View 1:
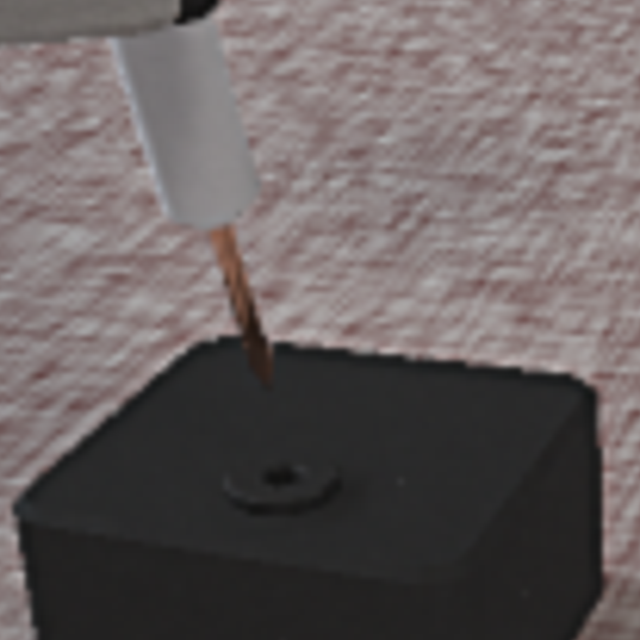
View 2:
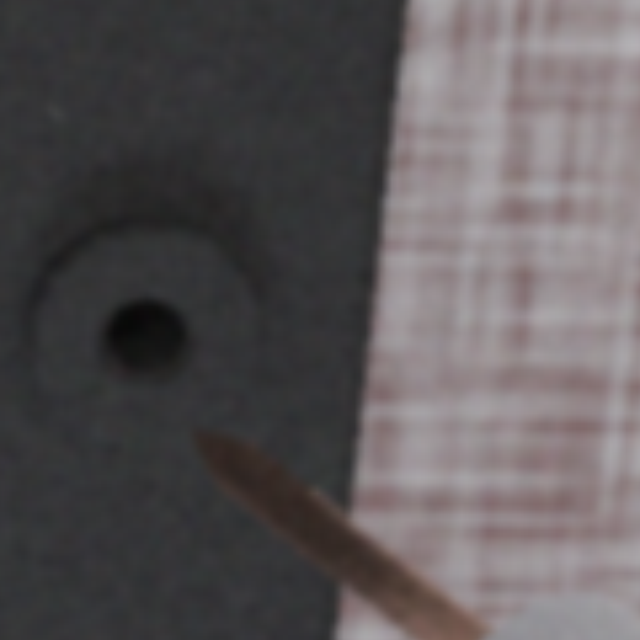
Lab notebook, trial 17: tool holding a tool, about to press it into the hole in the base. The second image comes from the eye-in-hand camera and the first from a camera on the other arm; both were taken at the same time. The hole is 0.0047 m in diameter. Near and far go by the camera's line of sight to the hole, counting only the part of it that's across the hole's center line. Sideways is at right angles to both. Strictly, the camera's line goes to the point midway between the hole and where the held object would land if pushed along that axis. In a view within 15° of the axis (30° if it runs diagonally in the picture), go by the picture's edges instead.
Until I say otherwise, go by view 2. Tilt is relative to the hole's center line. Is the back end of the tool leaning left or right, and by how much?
Right, 18°

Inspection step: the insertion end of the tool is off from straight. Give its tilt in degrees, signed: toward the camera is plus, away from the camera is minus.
9°

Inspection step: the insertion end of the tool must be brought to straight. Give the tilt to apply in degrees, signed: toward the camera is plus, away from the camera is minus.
-9°

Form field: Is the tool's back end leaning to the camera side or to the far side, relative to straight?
The back end leans 9° to the far side.
